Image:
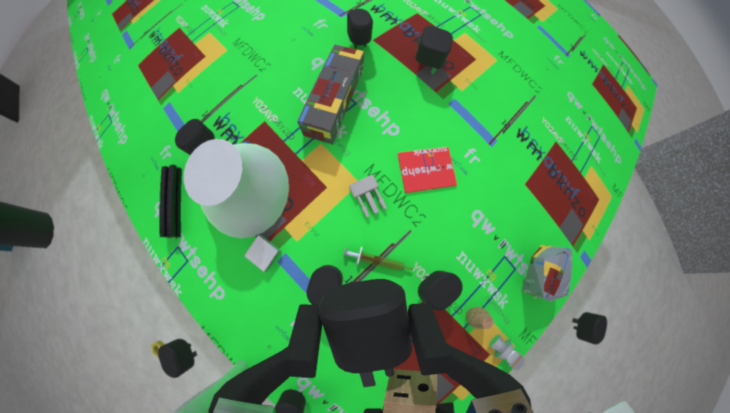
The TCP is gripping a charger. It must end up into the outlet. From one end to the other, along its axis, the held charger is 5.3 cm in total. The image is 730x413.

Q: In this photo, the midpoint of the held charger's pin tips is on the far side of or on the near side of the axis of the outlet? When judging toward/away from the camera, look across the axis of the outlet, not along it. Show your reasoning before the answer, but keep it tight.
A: Leading end at (378, 375), outlet at (412, 386)
Gap along the axis ≈ 5.5 mm
Pushed straight in, it lands at (378, 382)
Its miss has a component of 3.2 px to the far side
Scale that way ≈ 1.41 px/mm
Offset = 3.2 / 1.41 = 2.3 mm
So: Far side
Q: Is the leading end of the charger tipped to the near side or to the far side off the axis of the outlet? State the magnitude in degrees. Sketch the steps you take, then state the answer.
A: Leading end at (378, 375)
50 mm back along its center line: (361, 300)
If it were straight, that would be at (379, 302)
The difference has a component of 2.3 px to the far side
At about 1.36 px/mm, that's 2.3 / 1.36 = 1.7 mm
Its tail end leans asin(1.7 / 50) = 2° that way, so its leading end points to the near side
So: Near side, 2 degrees
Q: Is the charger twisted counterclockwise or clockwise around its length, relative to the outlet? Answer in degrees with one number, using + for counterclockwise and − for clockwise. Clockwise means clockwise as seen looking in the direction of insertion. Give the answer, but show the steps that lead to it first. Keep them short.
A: Across its leading end, its midline runs from (363, 378) to (394, 373)
Matched to the outlet, that would run from (363, 375) to (394, 376)
So it's rolled about 14° counterclockwise
So: +14
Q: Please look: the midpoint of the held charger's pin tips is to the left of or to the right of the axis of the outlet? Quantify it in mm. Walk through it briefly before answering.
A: Leading end at (378, 375), outlet at (412, 386)
Gap along the axis ≈ 5.5 mm
Pushed straight in, it lands at (378, 382)
Its miss has a component of 33.6 px left
Scale that way ≈ 1.89 px/mm
Offset = 33.6 / 1.89 = 17.8 mm
So: Left, 17.8 mm
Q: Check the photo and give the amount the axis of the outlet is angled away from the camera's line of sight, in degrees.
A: 37 degrees
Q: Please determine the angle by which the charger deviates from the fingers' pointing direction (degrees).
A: 93 degrees
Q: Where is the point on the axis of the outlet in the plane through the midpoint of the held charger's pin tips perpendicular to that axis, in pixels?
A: (413, 380)
